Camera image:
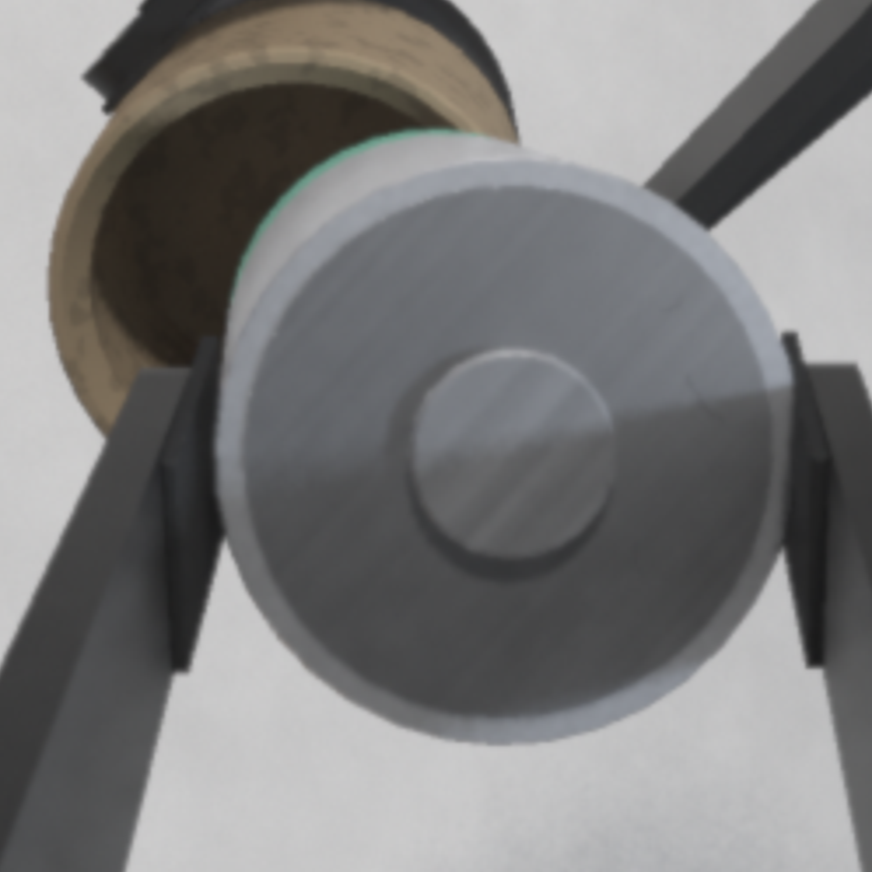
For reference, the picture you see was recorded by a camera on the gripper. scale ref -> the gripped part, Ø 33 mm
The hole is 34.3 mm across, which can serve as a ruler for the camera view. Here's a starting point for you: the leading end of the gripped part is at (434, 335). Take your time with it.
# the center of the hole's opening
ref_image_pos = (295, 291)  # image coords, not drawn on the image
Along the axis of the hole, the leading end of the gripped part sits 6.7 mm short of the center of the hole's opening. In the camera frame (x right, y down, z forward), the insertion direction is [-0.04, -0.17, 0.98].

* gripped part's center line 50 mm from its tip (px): (493, 423)
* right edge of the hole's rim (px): (501, 309)
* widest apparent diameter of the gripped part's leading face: 414 px
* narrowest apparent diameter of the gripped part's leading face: 405 px
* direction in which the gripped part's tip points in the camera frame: [-0.11, 0.01, 0.99]
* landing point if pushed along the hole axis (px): (434, 312)
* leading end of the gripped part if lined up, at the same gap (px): (290, 313)

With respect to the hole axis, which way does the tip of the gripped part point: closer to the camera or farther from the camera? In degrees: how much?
farther, 11 degrees

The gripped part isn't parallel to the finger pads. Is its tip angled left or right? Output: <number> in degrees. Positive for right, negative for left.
-7

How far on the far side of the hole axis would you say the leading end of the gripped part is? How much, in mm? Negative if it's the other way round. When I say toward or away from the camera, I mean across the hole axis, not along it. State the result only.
+0.8

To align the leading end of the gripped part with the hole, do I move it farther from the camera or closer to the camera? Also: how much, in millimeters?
closer, 0.8 mm

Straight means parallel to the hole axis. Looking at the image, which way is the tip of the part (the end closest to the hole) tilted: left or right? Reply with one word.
left
